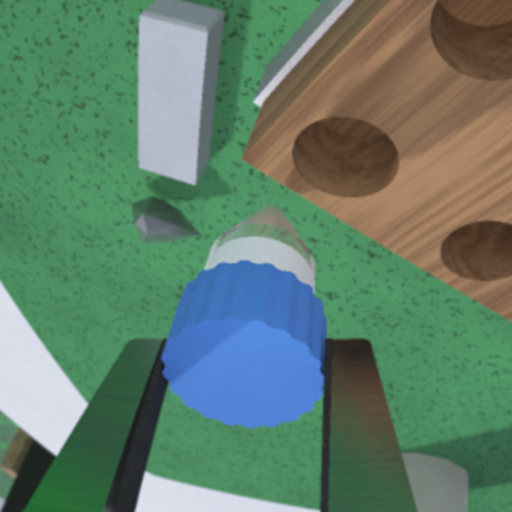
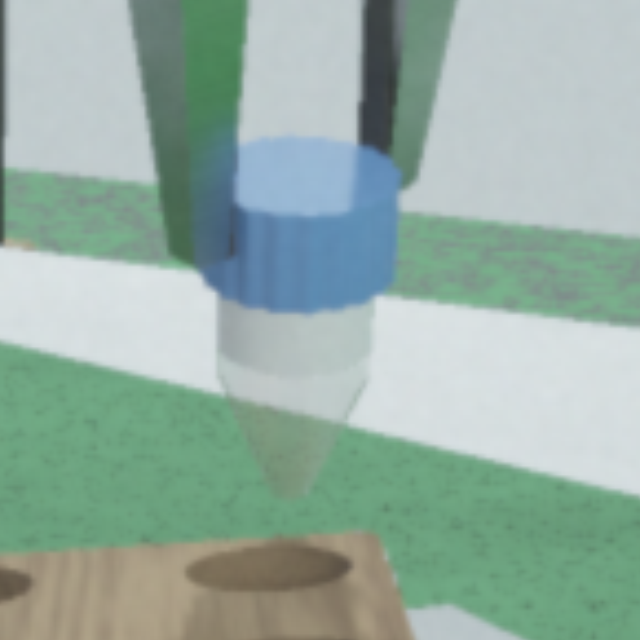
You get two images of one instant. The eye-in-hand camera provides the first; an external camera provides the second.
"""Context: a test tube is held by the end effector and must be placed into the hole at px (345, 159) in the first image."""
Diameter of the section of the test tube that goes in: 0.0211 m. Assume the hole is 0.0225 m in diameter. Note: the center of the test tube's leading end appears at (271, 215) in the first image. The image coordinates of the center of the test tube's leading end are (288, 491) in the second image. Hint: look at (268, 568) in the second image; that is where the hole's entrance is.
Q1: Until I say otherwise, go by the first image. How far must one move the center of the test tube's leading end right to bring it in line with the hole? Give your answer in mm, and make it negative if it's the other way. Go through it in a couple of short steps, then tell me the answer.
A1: Tip at (271, 215), hole at (345, 159)
Gap along the axis ≈ 5.2 mm
Pushed straight in, it lands at (276, 198)
Its miss has a component of 58.0 px left
Scale that way ≈ 4.6 px/mm
Offset = 58.0 / 4.6 = 12.6 mm
Final answer: 12.6

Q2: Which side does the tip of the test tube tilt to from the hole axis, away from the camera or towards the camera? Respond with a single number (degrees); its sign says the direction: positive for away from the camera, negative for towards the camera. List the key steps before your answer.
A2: Tip at (271, 215)
30 mm back along its center line: (254, 305)
If it were straight, that would be at (240, 330)
The difference has a component of 22.1 px towards the camera
At about 2.77 px/mm, that's 22.1 / 2.77 = 8.0 mm
Its rear end leans asin(8.0 / 30) = 15° that way, so its tip points away from the camera
Final answer: 15

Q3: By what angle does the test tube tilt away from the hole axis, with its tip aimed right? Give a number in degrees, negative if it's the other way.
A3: -4

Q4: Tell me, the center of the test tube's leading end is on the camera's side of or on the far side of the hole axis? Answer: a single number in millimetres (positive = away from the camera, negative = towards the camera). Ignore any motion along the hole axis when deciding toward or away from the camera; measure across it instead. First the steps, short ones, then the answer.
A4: The first image: tip at (271, 215), hole at (345, 159)
The second image: tip at (288, 491), hole at (268, 568)
Let g be the gap along the axis, d the offset away from the first image's camera, and s the offset to the right in the first image
s ≈ -12.6 mm
In the first image it looks 15.1 mm out along the axis: 0.67 g + 0.74 d + 0.05 s = 15.1
In the second image it looks 10.7 mm out along the axis: 0.96 g + 0.24 d - 0.13 s = 10.7
Solving: g = 5.3 mm, d = 16.4 mm
Final answer: 16.4

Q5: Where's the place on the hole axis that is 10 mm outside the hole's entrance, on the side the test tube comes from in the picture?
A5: (339, 193)

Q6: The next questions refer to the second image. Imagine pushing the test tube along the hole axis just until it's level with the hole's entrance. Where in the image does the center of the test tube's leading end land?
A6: (290, 527)
